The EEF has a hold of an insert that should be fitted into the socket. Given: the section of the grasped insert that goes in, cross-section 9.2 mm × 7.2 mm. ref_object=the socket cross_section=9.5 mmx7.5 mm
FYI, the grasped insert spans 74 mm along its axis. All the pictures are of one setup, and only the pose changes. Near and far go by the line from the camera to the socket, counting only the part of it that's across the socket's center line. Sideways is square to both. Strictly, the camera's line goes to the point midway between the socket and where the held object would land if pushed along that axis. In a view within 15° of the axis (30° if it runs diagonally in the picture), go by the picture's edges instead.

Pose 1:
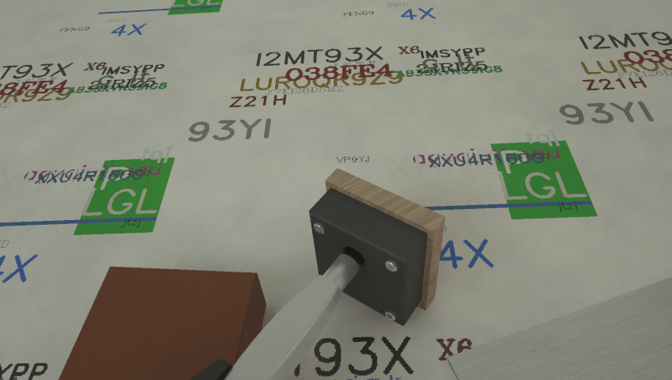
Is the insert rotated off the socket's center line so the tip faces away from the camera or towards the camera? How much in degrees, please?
Away, 0.2°
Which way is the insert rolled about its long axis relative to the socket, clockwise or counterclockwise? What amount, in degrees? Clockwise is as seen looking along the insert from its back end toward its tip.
0.0°
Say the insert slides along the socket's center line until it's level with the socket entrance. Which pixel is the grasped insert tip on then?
(354, 256)

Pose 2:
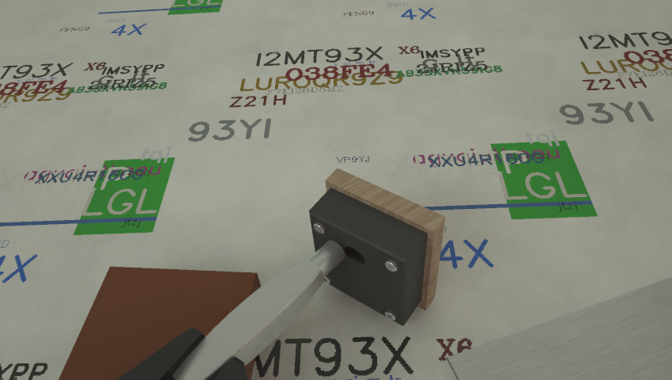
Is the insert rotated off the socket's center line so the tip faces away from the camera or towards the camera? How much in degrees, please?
Towards, 3.3°
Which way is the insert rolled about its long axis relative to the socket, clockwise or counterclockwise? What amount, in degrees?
Clockwise, 0.4°
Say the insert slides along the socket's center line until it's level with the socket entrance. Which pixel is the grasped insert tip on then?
(338, 247)

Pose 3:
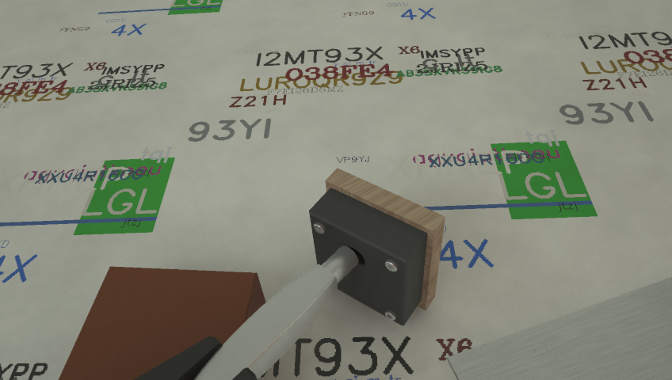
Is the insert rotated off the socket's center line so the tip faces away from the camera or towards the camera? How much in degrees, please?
Towards, 2.6°
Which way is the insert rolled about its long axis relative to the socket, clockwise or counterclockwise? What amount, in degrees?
0.0°
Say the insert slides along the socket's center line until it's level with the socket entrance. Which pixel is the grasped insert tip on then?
(350, 253)

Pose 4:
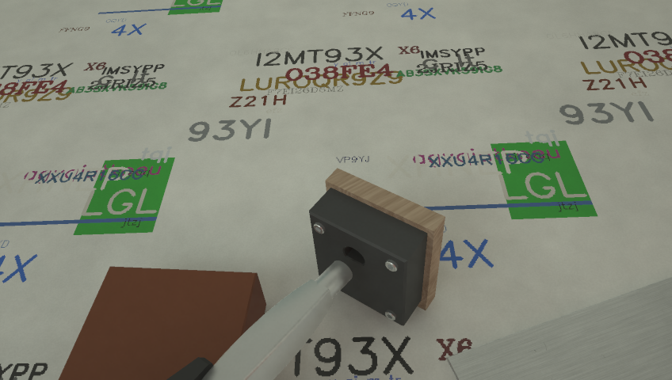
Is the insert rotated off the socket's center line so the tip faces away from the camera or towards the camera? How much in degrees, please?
Away, 1.6°
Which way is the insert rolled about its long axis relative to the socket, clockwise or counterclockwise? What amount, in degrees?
Counterclockwise, 9.3°
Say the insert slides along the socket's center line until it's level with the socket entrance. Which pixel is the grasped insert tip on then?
(353, 256)

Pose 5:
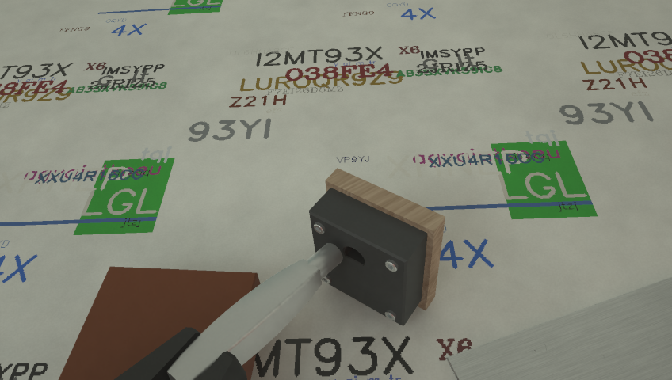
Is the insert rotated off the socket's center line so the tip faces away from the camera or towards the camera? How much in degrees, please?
Away, 2.9°
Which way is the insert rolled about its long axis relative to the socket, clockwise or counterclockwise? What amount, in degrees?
Counterclockwise, 6.1°
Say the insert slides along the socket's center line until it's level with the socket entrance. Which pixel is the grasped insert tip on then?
(337, 248)
